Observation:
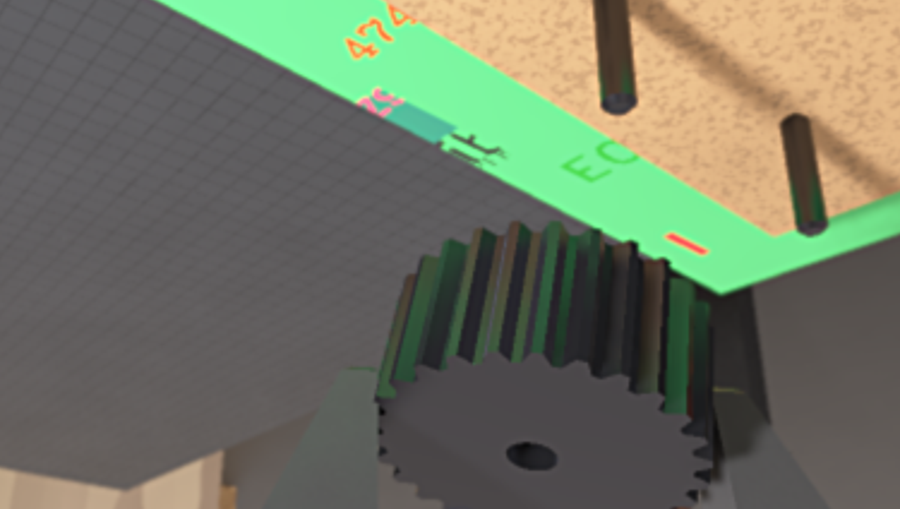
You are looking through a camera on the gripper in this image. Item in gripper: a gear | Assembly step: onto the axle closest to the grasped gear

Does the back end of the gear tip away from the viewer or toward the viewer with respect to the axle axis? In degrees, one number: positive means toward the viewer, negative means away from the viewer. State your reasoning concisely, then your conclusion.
If it were straight, the gear would be seen about 67° from end-on
It's seen about 51° from end-on
Its back end leans 67 - 51 = 16° toward the viewer, so its leading end points away from the viewer
Answer: 16
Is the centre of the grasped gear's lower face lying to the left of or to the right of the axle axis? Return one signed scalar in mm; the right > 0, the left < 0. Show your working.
Leading end at (549, 330), axle at (619, 109)
Gap along the axis ≈ 39.9 mm
Pushed straight on, it lands at (537, 76)
Its miss has a component of 80.2 px to the left
Scale that way ≈ 6.98 px/mm
Offset = 80.2 / 6.98 = 11.5 mm
Answer: -11.5
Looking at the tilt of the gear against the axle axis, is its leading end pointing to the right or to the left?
Right
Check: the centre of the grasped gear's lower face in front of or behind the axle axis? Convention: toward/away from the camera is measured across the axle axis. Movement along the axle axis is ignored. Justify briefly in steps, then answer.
Leading end at (549, 330), axle at (619, 109)
Gap along the axis ≈ 39.9 mm
Pushed straight on, it lands at (537, 76)
Its miss has a component of 42.5 px toward the viewer
Scale that way ≈ 3.98 px/mm
Offset = 42.5 / 3.98 = 10.7 mm
Answer: In front
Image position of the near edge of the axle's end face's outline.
(619, 102)
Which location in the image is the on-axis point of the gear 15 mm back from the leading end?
(536, 426)
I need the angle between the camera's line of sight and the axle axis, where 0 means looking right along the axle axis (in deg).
56 deg
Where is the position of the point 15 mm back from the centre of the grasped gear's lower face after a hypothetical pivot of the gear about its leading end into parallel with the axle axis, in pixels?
(555, 442)
